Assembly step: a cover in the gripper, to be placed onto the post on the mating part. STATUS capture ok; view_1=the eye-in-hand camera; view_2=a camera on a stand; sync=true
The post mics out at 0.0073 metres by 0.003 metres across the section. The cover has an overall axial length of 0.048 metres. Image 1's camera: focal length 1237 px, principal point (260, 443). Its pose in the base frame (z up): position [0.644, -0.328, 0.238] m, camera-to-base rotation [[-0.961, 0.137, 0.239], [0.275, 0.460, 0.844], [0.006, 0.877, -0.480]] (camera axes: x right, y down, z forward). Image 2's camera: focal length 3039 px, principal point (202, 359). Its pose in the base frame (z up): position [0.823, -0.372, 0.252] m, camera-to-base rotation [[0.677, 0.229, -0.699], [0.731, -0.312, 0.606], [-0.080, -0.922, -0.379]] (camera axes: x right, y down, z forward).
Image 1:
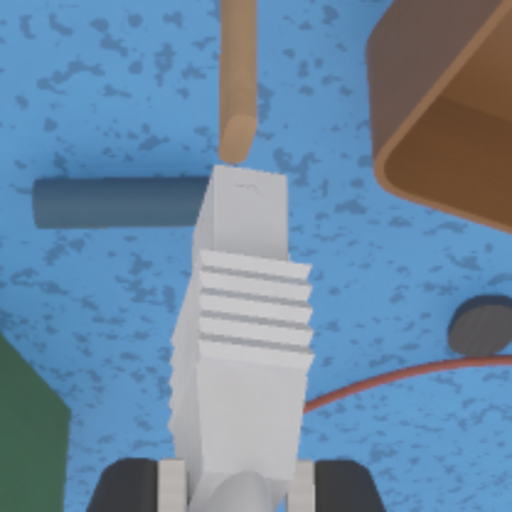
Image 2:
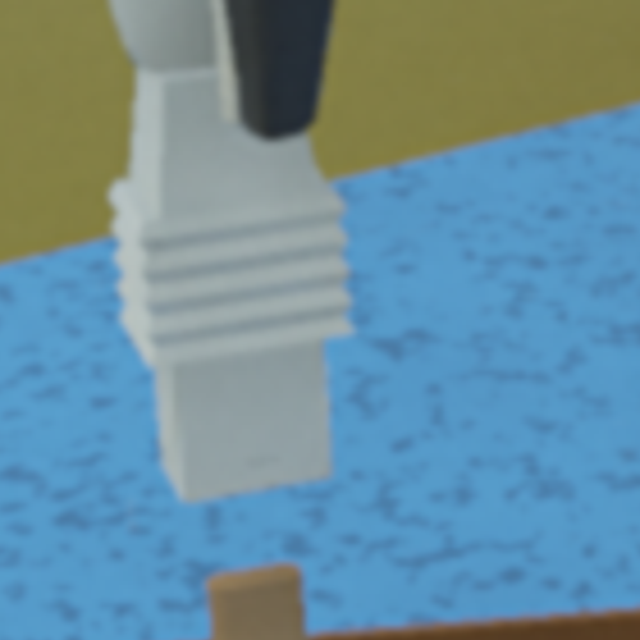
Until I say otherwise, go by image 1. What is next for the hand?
It's lined up and straight, so push it straight on.

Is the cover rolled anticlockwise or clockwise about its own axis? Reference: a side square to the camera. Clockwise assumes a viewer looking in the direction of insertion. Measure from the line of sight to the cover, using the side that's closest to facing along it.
clockwise
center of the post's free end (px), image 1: (237, 139)
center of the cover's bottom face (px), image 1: (238, 205)
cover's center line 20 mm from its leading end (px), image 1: (237, 381)
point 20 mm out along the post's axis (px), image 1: (237, 304)
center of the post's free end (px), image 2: (254, 576)
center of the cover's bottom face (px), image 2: (247, 474)
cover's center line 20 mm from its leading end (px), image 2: (227, 217)
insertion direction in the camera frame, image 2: [0.08, 0.92, 0.38]
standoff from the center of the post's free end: 8.3 mm
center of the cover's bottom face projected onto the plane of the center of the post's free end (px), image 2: (256, 574)
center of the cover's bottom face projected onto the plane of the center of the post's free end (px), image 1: (238, 141)
